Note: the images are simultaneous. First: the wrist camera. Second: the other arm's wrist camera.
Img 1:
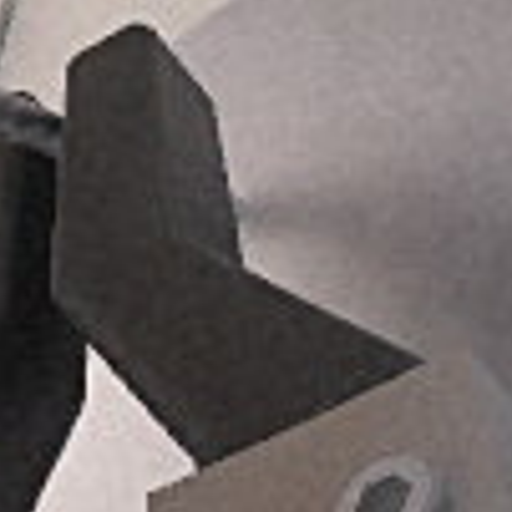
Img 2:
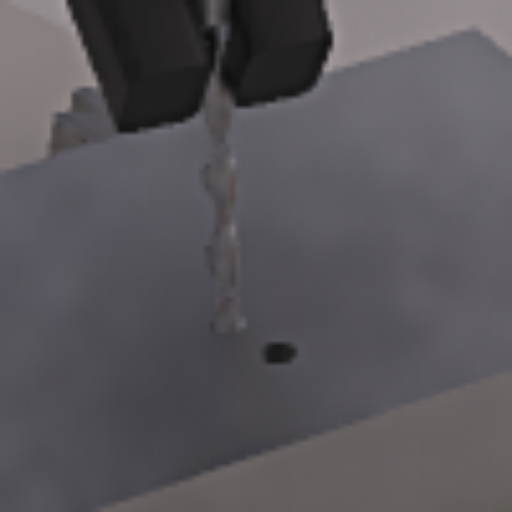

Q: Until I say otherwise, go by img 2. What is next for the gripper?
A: Move the held bit 5.0 mm right and 4.5 mm towards the camera. Then slide it straight in.

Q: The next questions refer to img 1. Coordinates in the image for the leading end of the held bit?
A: (235, 214)

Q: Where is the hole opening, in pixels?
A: (187, 179)

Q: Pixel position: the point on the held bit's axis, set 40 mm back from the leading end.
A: (20, 120)

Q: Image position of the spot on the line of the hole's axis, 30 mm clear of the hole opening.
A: (28, 104)

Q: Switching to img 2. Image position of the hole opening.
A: (278, 353)

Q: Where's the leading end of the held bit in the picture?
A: (227, 328)

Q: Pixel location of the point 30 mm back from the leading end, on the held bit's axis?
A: (213, 58)

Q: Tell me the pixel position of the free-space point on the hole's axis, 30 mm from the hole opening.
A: (272, 83)

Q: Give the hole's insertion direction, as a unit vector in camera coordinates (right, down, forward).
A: [0.08, 0.71, 0.70]

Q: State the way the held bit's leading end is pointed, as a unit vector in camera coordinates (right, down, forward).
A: [0.09, 0.72, 0.69]

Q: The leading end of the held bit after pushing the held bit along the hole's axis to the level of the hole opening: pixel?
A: (227, 329)

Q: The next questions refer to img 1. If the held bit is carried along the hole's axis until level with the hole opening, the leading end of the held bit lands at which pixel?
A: (235, 214)

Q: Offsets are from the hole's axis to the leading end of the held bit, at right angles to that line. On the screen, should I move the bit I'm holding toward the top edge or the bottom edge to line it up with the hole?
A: top
